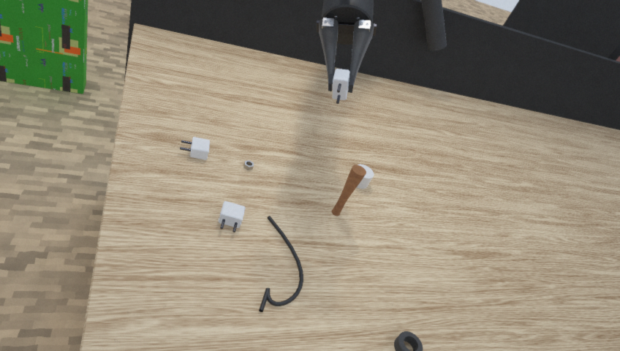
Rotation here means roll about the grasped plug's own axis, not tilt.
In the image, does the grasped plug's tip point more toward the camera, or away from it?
toward

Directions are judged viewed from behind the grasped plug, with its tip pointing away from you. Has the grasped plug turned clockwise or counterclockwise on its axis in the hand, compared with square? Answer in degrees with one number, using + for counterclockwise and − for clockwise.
0.0
